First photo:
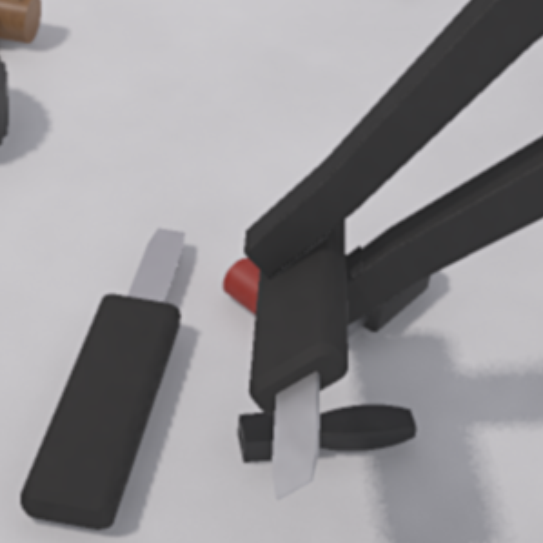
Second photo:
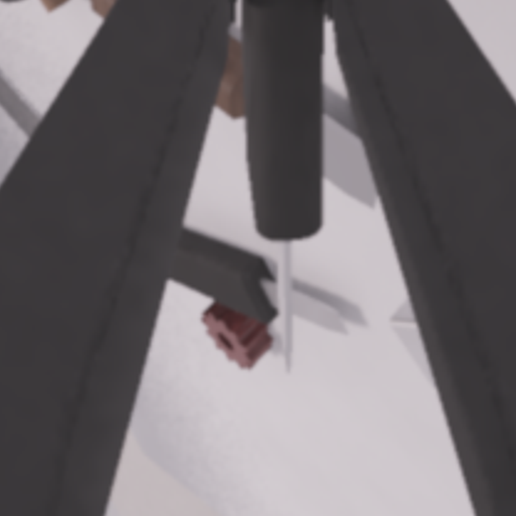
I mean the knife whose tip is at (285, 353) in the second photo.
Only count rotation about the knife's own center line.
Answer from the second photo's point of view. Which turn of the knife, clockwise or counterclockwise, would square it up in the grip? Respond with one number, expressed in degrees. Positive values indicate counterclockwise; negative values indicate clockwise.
-6
